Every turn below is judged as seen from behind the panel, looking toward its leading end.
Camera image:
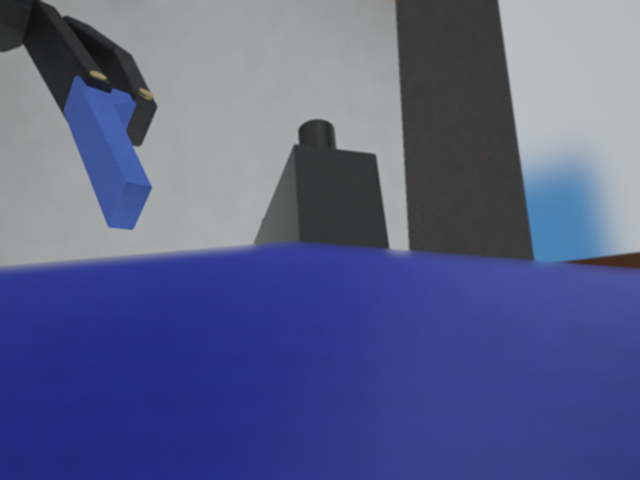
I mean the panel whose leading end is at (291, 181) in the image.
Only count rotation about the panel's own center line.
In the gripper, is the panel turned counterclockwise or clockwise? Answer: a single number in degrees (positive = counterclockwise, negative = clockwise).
-17
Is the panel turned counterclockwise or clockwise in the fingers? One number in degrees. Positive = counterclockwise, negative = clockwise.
-17
